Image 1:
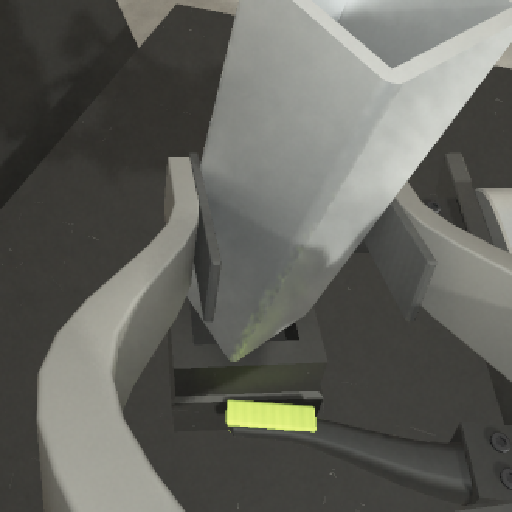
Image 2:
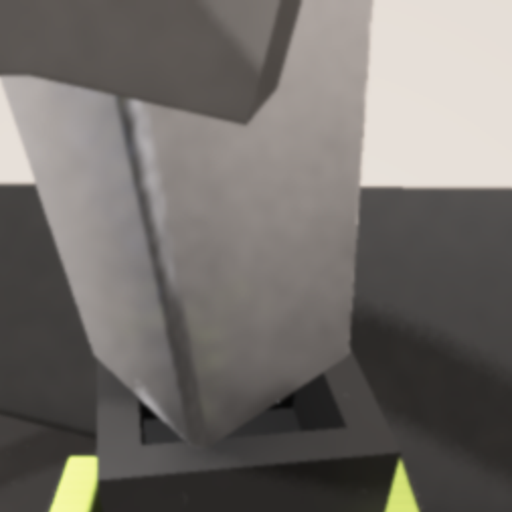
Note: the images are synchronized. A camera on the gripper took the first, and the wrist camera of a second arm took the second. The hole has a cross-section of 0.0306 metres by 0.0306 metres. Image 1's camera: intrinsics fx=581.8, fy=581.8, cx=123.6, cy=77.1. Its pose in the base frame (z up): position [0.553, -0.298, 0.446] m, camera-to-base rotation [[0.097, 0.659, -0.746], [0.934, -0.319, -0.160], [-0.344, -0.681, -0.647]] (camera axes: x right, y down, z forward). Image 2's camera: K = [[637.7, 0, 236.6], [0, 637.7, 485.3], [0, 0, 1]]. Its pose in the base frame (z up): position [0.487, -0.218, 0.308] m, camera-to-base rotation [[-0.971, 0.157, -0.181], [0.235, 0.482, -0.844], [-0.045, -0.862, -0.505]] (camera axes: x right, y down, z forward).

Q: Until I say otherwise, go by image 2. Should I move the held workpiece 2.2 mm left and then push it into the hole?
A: Not yet. That move goes the wrong way. Swing the held workpiece's tail end 6° right and 8° farther from the camera, pivoting on its tip. Twist it 30° clockwise, as seen from its tail end. Shift the held workpiece 2.2 mm right. Then push it straight in.
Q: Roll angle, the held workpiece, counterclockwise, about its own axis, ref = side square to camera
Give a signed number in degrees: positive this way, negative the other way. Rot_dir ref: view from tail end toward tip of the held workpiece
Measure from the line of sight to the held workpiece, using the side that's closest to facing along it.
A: 32
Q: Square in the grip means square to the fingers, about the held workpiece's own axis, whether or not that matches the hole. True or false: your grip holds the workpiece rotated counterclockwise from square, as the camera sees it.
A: True
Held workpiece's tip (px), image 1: (240, 291)
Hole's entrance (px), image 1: (238, 293)
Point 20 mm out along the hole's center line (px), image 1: (241, 258)
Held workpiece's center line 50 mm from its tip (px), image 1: (278, 210)
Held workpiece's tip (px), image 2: (217, 350)
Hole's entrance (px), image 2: (231, 376)
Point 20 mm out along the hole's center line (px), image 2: (232, 258)
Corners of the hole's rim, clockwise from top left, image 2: (133, 332), (301, 321), (347, 427), (141, 445)
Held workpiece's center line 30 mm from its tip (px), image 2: (190, 156)
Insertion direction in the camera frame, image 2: [-0.02, 0.71, 0.71]
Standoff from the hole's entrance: 5.2 mm
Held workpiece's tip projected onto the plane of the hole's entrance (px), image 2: (218, 377)
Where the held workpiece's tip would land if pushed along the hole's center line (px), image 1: (240, 299)
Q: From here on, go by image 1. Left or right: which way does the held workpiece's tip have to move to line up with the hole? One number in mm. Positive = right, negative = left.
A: -0.7
